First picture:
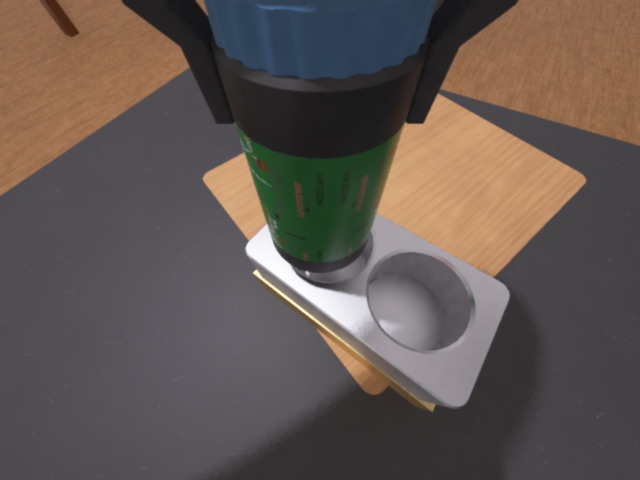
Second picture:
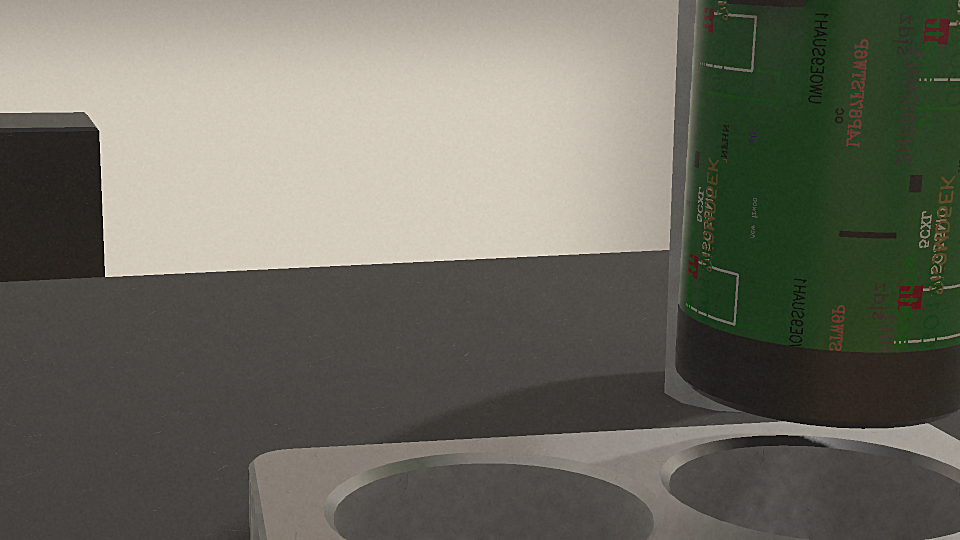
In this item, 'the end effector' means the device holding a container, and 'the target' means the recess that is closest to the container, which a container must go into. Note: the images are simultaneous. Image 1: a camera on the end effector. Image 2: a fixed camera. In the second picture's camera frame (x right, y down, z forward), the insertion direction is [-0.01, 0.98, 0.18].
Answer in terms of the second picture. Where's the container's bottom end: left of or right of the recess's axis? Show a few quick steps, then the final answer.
Lower end at (820, 382), recess at (821, 483)
Gap along the axis ≈ 20.3 mm
Pushed straight in, it lands at (815, 471)
Its miss has a component of 6.8 px left
Scale that way ≈ 4.72 px/mm
Offset = 6.8 / 4.72 = 1.4 mm
So: Left
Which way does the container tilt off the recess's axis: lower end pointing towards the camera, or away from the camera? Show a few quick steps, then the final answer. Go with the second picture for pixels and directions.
If it were straight, the container would be seen about 76° from end-on
It's seen about 73° from end-on
Its upper end leans 76 - 73 = 3° towards the camera, so its lower end points away from the camera
So: Away
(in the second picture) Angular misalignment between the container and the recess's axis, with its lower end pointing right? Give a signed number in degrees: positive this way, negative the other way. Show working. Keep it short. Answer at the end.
Lower end at (820, 382)
50 mm back along its center line: (840, 155)
If it were straight, that would be at (833, 154)
The difference has a component of 6.6 px right
At about 4.88 px/mm, that's 6.6 / 4.88 = 1.4 mm
Its upper end leans asin(1.4 / 50) = 2° that way, so its lower end points left
So: -2
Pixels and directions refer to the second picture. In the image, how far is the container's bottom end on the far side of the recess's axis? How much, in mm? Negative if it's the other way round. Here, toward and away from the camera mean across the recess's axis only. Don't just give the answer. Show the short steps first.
The second picture: lower end at (820, 382), recess at (821, 483)
The first picture: lower end at (319, 229), recess at (329, 238)
Let g be the gap along the axis, d the offset away from the second picture's camera, and s the offset to the right in the second picture
s ≈ -1.4 mm
In the second picture it looks 21.7 mm out along the axis: 0.95 g + 0.32 d = 21.7
In the first picture it looks -6.2 mm across the axis (right is positive): -0.88 d - 0.47 s = -6.2
Solving: g = 20.2 mm, d = 7.8 mm
So: 7.8
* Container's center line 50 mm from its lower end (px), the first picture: (319, 173)
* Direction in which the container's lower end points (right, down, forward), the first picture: [0.00, 0.52, 0.86]
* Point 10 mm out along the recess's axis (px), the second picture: (824, 438)
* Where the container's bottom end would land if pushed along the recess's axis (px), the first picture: (320, 244)
